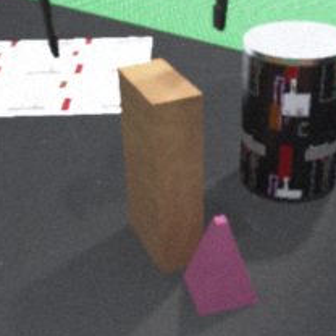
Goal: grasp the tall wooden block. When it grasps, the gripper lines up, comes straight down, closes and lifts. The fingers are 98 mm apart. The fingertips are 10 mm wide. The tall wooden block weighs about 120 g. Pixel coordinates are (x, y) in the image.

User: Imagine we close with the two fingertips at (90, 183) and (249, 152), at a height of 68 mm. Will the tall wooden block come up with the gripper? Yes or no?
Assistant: Yes
